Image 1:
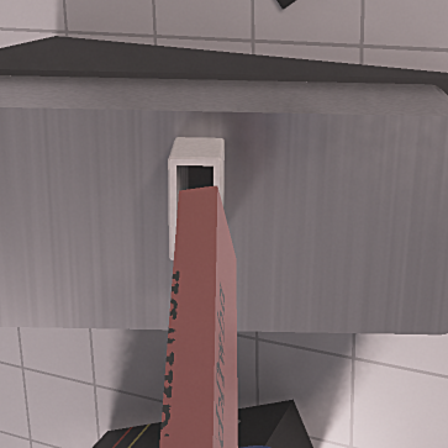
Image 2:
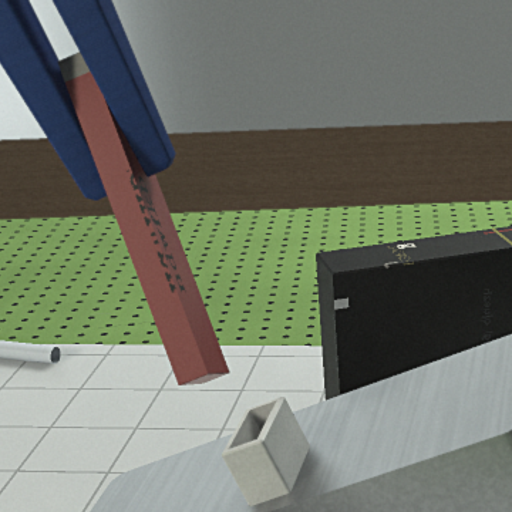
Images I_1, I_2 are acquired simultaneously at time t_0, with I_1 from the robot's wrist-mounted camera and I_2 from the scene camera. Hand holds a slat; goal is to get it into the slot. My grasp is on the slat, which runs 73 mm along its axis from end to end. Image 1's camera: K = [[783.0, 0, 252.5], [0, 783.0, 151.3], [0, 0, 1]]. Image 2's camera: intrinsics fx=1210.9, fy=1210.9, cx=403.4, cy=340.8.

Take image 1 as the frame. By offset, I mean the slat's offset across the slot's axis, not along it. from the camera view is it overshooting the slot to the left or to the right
to the right

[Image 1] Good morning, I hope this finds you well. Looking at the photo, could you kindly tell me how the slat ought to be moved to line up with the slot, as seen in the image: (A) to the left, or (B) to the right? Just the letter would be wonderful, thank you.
A

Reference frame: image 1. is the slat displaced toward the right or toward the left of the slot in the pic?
toward the right

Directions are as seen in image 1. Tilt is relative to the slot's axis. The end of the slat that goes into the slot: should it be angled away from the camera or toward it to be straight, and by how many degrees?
Away from the camera, 21°

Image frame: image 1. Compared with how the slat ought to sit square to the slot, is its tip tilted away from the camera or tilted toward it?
Toward it

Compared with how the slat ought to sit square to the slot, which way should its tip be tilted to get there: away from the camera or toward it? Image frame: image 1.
Away from the camera

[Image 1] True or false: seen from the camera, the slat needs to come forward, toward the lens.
False

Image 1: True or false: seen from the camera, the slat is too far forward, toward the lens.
True

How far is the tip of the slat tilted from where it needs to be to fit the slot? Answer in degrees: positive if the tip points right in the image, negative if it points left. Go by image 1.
-5°

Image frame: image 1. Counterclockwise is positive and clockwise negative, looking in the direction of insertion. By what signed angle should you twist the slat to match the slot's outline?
-11°

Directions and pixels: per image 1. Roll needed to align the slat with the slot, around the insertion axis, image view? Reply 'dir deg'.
cw 11

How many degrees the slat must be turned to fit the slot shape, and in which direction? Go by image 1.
11° clockwise
